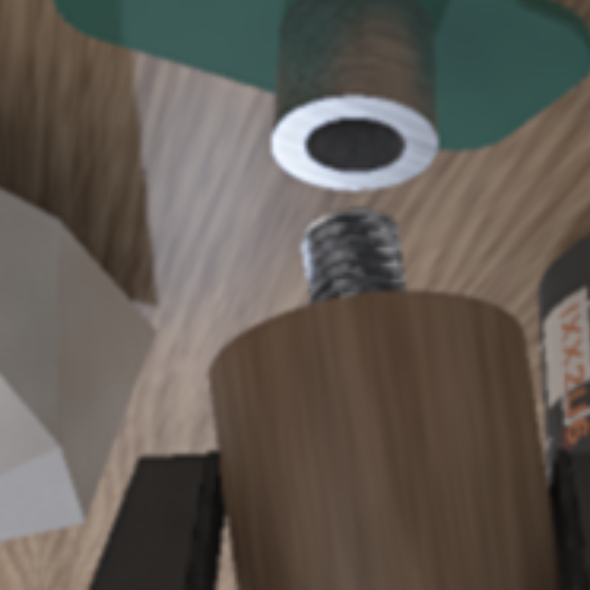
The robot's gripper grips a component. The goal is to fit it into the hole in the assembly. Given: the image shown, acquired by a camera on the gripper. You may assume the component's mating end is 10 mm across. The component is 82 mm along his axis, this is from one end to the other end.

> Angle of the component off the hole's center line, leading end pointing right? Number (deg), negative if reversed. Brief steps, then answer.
Leading end at (349, 229)
30 mm back along its center line: (388, 511)
If it were straight, that would be at (345, 513)
The difference has a component of 42.3 px right
At about 10.83 px/mm, that's 42.3 / 10.83 = 3.9 mm
Its back end leans asin(3.9 / 30) = 7° that way, so its leading end points left
=> -7
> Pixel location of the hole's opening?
(354, 146)
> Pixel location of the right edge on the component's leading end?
(395, 225)
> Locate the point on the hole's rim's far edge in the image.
(354, 173)
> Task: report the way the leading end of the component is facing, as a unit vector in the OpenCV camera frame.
[-0.14, -0.97, 0.22]
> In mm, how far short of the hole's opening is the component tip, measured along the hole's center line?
11.8 mm
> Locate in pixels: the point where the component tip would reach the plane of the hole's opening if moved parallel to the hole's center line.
(350, 136)
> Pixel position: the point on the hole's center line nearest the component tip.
(353, 239)
